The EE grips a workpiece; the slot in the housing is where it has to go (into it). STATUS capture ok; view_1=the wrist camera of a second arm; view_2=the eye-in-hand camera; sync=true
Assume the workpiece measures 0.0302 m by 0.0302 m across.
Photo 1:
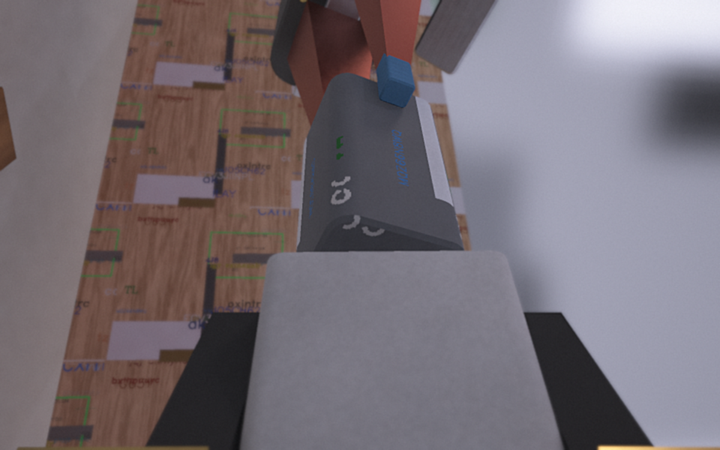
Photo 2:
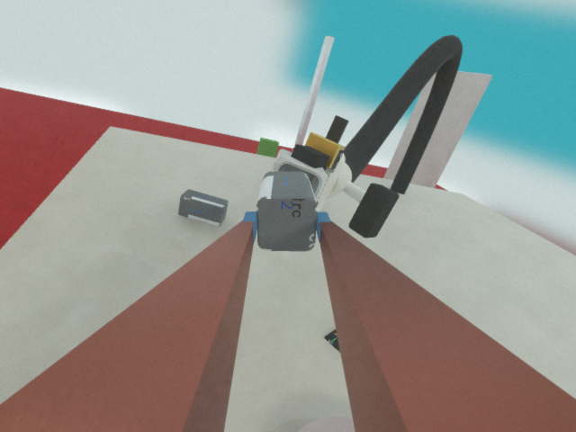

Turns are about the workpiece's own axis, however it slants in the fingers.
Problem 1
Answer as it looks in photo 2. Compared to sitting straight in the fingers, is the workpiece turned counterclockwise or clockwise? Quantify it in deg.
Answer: 0 degrees
